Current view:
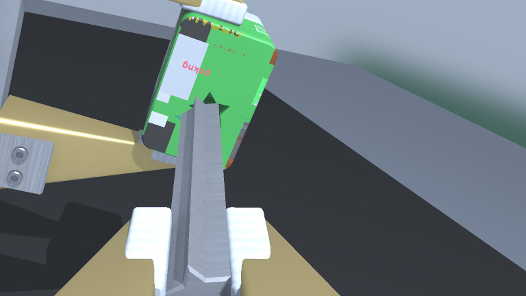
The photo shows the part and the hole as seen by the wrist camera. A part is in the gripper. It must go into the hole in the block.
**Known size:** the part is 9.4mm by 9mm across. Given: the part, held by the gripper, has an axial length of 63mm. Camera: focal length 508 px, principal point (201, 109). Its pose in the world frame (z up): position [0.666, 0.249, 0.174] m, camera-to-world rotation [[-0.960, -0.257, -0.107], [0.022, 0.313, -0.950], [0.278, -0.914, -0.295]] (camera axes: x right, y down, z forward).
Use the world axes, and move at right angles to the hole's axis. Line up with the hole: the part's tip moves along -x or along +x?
-x
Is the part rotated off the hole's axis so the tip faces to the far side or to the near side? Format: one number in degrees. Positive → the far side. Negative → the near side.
0
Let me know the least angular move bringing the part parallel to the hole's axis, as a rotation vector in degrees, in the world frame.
[0, 0, 1]
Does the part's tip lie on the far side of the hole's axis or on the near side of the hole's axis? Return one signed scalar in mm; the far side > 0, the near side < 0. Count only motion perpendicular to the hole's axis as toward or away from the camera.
-7.5
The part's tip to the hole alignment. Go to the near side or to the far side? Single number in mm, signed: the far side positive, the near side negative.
7.5
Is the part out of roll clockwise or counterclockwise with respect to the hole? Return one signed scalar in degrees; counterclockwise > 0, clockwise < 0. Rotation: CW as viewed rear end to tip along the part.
19
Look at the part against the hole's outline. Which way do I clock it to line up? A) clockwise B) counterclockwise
A
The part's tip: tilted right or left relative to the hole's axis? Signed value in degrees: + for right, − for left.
1
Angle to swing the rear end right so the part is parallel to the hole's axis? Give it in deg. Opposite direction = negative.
1
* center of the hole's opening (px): (208, 111)
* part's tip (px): (201, 113)
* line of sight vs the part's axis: 22°
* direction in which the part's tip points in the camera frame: [0.01, -0.37, 0.93]
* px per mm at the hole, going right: 3.5
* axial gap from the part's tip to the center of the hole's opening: 19.5 mm
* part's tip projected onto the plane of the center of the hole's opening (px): (201, 87)
